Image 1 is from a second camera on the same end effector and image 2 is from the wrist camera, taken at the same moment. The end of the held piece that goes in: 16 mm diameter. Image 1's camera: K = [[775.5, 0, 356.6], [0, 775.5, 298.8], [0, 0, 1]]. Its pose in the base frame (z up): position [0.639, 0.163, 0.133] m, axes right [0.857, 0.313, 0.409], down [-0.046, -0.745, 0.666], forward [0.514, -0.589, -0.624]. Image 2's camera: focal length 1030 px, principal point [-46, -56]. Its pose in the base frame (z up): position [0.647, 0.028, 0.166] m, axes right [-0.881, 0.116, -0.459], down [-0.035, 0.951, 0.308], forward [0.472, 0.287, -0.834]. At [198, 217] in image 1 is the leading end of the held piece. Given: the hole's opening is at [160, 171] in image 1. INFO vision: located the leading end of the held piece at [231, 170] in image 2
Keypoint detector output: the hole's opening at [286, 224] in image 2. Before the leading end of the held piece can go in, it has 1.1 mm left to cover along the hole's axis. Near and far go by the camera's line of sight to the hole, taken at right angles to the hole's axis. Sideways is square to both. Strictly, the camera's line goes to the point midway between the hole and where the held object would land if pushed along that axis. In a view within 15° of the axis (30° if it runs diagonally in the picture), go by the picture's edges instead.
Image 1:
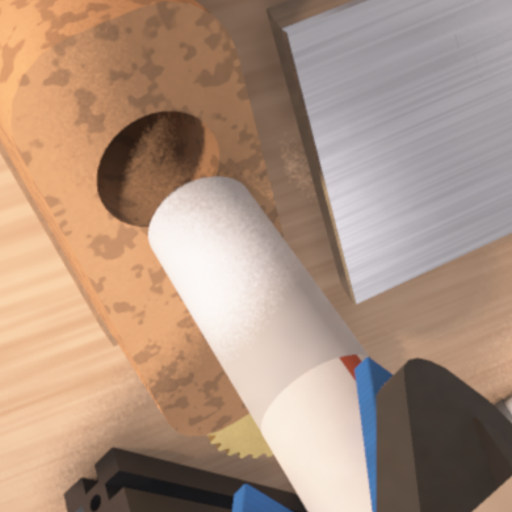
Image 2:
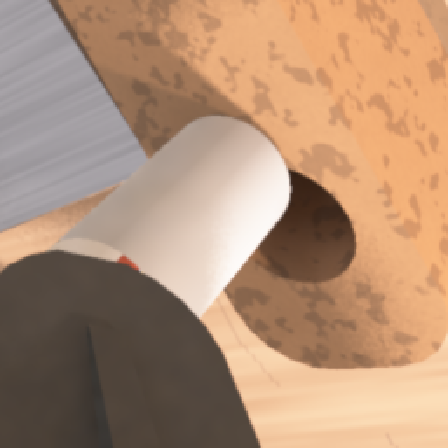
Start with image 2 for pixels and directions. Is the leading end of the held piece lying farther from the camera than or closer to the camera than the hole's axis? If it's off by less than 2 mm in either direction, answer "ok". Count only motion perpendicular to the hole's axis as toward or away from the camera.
closer
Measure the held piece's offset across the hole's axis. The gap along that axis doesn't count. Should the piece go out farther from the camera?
Yes
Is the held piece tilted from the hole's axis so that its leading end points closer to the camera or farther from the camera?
farther
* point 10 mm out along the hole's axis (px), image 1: [194, 209]
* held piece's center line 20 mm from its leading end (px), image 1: [263, 314]
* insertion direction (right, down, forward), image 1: [-0.57, -0.58, 0.58]
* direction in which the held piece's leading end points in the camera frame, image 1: [-0.52, -0.69, 0.50]
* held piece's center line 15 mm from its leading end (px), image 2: [182, 223]
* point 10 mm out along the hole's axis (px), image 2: [257, 271]
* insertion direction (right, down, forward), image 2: [0.59, -0.38, 0.72]
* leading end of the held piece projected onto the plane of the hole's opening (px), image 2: [235, 166]
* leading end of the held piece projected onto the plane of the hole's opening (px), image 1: [195, 213]
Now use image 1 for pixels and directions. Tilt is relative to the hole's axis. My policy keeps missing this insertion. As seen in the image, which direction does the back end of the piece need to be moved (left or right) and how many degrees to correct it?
Right, 5.7 degrees
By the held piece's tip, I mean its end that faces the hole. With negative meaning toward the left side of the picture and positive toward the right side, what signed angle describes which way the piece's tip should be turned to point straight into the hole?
-5.7°
